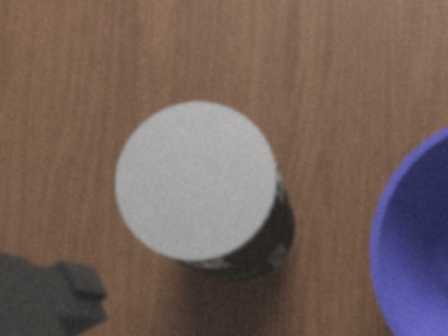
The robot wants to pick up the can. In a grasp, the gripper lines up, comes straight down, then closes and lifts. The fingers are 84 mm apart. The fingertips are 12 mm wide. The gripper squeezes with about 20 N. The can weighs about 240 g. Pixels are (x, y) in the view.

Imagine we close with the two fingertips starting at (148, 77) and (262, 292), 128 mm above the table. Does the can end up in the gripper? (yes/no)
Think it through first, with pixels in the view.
Way in: clear.
The fingers overlap it by 6 mm from their tips.
Width at the pads: 52 mm
Once gripped, the pads press on it head-on.
Weight: about 240 g
Center of mass: (221, 207), 2 mm horizontally from the middle of where it's gripped
The pads can hold that.
Answer: yes
